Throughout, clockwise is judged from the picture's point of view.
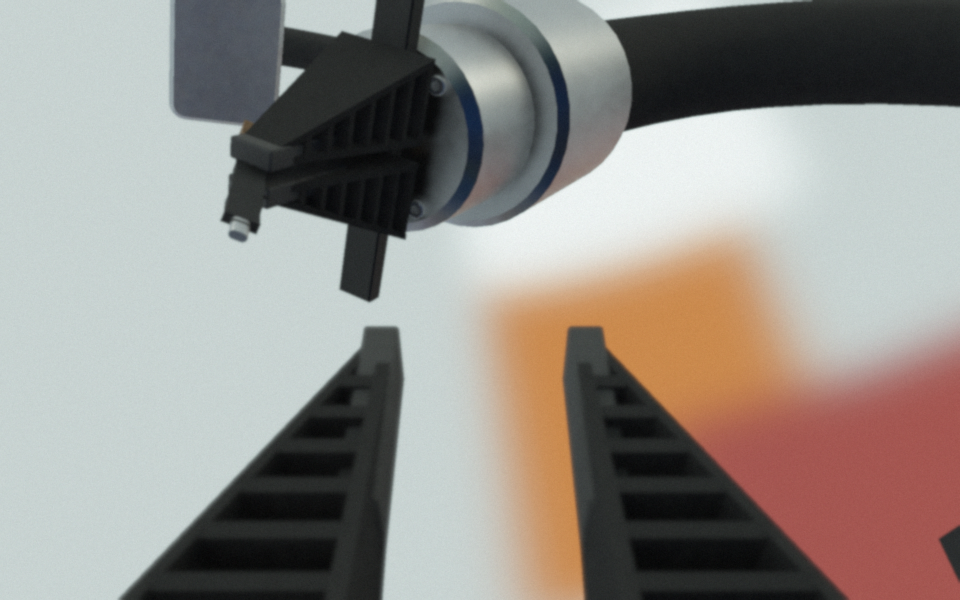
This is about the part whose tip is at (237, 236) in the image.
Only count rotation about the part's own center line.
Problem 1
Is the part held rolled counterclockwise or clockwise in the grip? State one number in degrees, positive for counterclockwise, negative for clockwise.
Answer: -17
